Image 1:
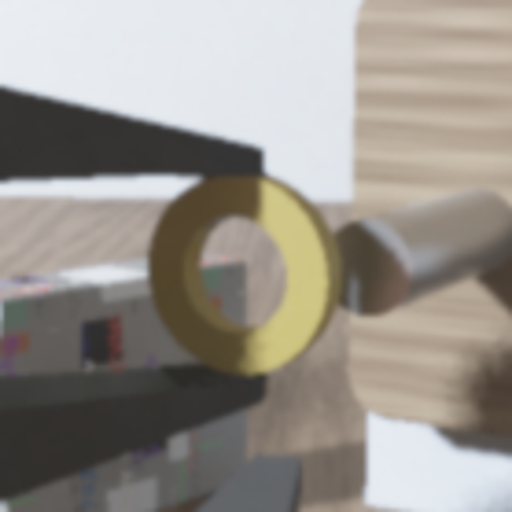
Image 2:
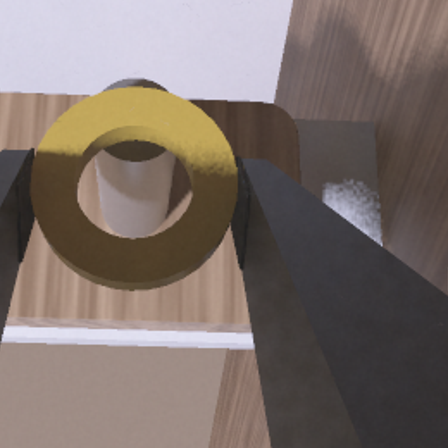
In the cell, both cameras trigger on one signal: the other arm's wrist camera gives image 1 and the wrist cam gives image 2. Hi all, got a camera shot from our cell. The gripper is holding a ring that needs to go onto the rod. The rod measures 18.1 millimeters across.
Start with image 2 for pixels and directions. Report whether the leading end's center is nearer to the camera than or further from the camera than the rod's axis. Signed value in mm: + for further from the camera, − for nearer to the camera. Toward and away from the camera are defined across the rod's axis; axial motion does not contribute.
-18.5
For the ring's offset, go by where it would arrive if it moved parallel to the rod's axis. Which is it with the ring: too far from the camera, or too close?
Too close to the camera, 18.5 mm.
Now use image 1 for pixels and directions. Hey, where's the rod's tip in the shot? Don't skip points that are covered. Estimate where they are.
(366, 268)
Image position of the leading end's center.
(251, 270)
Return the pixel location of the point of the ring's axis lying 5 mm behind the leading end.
(239, 274)
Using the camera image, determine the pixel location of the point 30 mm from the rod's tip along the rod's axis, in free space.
(293, 294)
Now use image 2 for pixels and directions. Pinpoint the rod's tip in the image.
(135, 119)
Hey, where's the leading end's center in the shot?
(134, 192)
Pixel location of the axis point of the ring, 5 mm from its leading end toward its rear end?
(134, 183)
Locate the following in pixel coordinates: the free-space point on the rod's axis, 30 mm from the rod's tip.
(136, 48)
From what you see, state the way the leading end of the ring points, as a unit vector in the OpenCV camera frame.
[-0.02, 0.35, 0.94]
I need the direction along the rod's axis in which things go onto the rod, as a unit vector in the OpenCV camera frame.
[-0.04, 0.32, 0.95]
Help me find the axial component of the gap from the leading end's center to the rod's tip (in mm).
9.9
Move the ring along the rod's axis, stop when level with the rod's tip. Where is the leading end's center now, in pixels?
(134, 208)
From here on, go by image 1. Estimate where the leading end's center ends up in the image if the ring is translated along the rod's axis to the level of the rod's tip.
(276, 263)
